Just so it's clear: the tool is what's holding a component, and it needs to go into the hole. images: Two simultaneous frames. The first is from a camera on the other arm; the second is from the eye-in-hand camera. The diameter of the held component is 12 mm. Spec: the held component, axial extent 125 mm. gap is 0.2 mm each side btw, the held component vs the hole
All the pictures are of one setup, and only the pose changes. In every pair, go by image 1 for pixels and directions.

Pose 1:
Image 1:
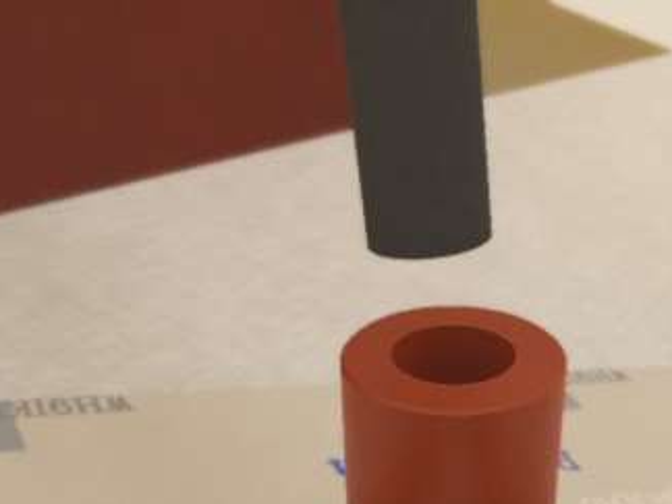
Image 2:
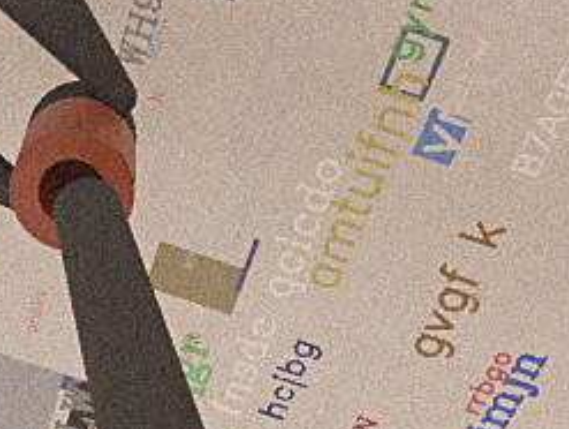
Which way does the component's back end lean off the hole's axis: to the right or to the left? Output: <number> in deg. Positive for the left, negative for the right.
+6
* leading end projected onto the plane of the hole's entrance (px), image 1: [429, 342]
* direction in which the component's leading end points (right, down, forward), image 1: [0.10, 0.86, 0.50]

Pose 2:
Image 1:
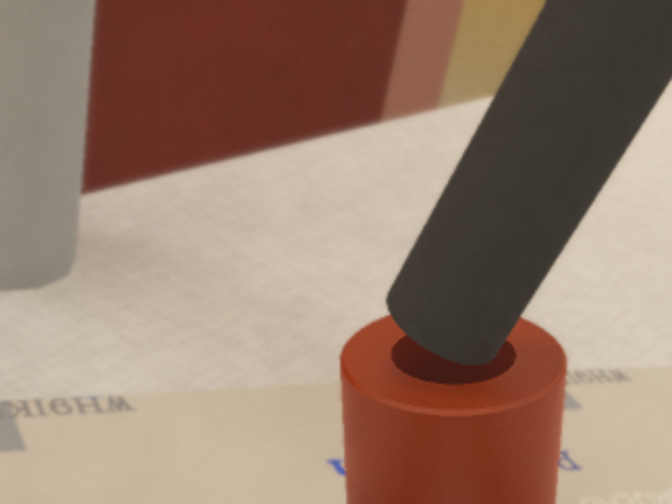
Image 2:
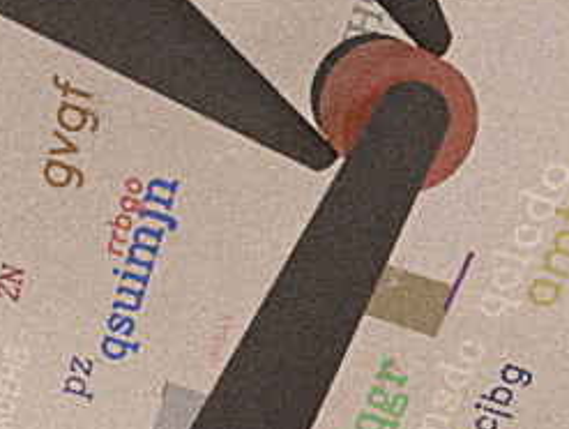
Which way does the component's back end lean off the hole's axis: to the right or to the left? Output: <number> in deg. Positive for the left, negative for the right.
-27
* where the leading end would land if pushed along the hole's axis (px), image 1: [441, 361]
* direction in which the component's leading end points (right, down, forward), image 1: [-0.45, 0.68, 0.58]

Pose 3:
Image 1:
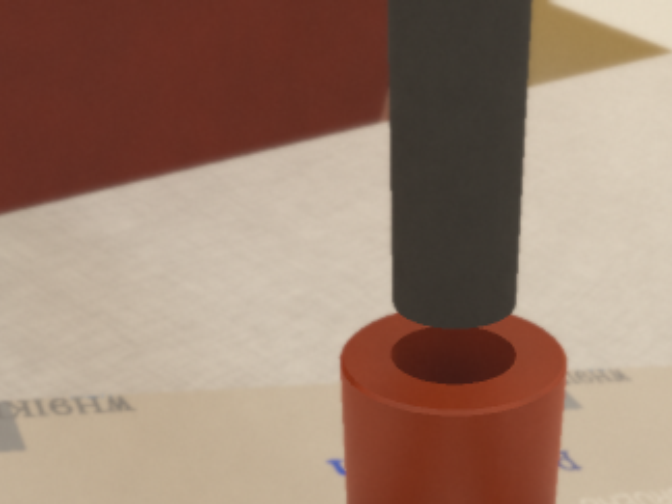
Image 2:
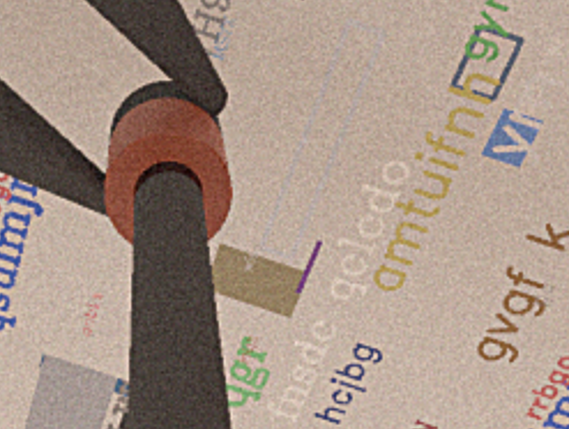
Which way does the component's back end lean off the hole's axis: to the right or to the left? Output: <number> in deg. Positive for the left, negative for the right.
0
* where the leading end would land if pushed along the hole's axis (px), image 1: [453, 353]
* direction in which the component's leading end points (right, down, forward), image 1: [0.00, 0.82, 0.58]

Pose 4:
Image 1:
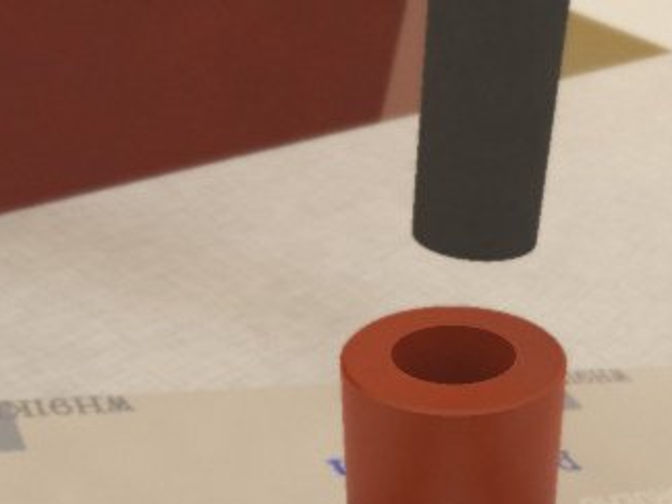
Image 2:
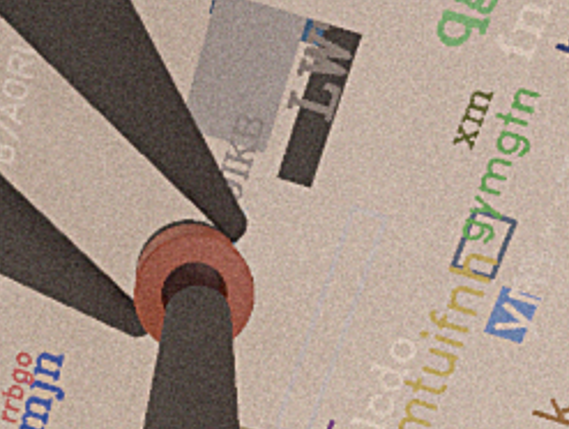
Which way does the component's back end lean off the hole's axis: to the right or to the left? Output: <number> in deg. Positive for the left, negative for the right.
-4
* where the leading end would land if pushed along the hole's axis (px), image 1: [471, 343]
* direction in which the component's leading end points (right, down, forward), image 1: [-0.07, 0.81, 0.58]

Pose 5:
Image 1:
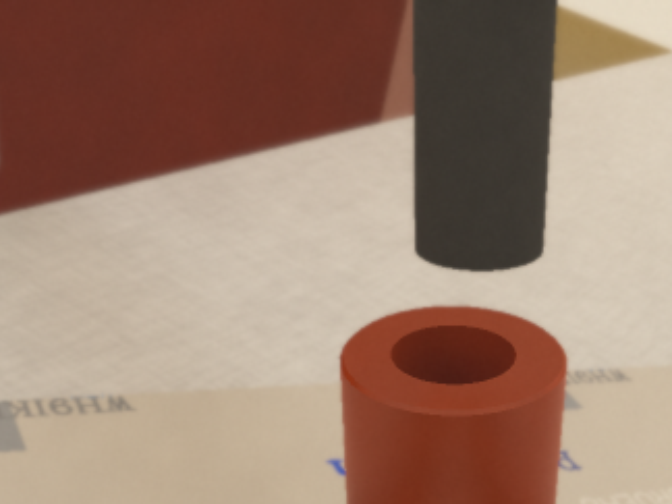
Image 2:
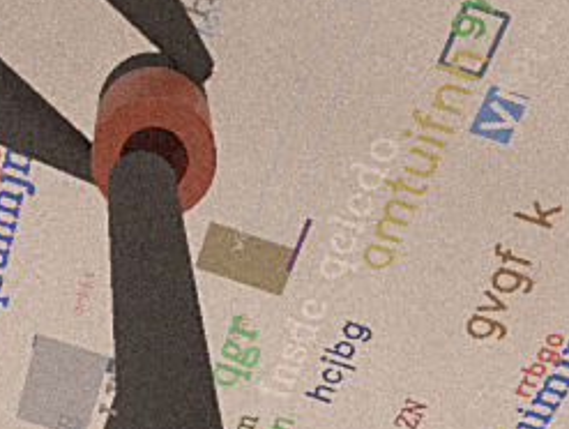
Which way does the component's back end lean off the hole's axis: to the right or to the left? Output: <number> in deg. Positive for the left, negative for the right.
0
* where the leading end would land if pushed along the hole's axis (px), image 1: [475, 357]
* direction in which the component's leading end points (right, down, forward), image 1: [0.00, 0.85, 0.53]

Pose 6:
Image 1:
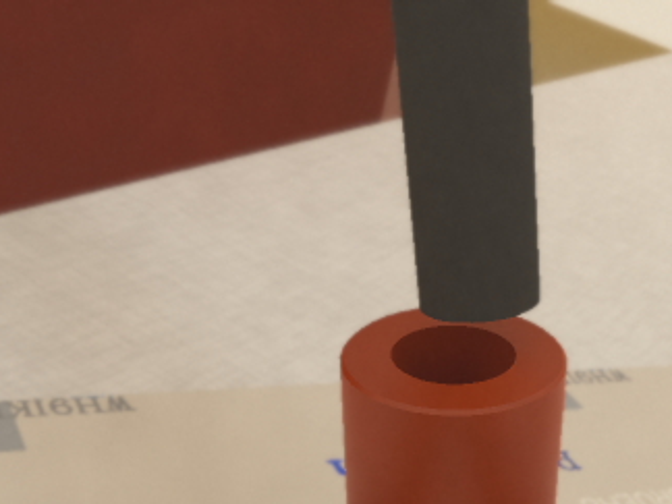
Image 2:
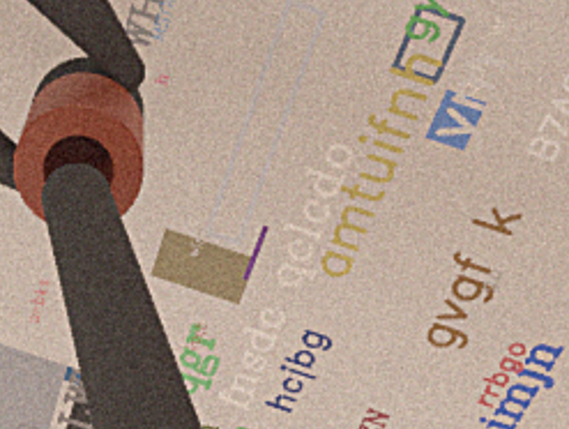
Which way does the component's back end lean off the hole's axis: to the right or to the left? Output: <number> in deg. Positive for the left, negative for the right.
+5
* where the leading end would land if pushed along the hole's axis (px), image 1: [478, 343]
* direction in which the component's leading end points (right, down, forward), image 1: [0.09, 0.88, 0.47]
